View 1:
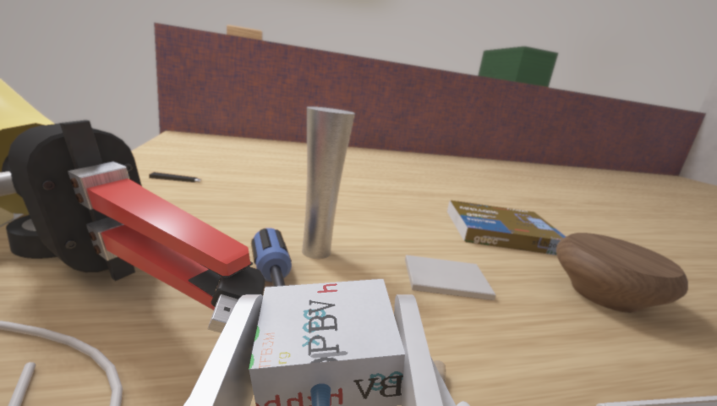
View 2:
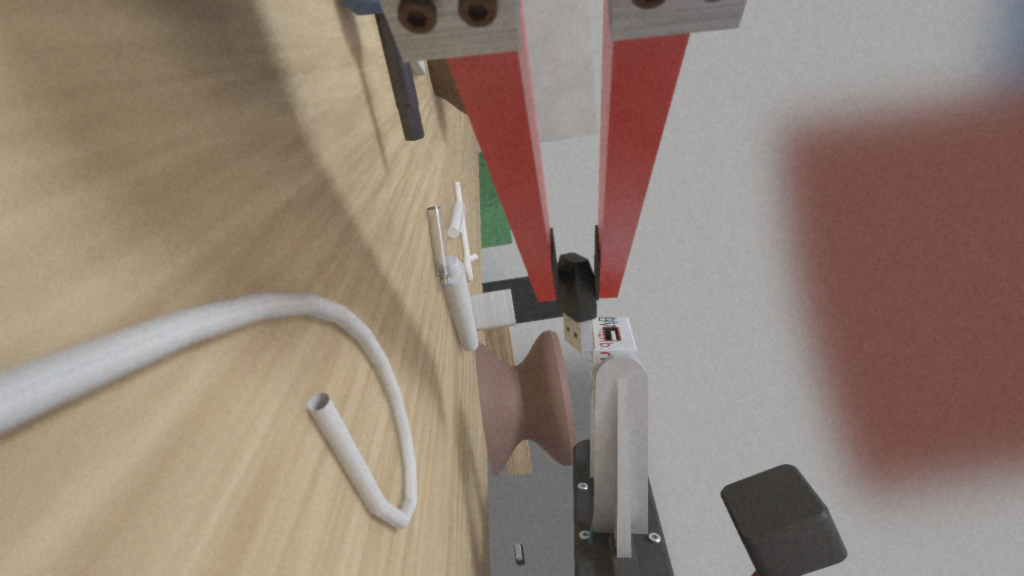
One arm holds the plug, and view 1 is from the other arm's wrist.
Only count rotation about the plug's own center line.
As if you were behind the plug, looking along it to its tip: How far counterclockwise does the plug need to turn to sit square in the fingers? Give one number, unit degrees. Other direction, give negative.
-28

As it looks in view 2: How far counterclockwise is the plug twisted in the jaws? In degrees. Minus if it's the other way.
28

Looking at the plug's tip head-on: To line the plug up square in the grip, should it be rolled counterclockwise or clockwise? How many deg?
Counterclockwise, 28°

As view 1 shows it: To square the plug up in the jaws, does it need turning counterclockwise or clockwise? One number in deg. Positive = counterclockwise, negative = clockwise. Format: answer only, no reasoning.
28
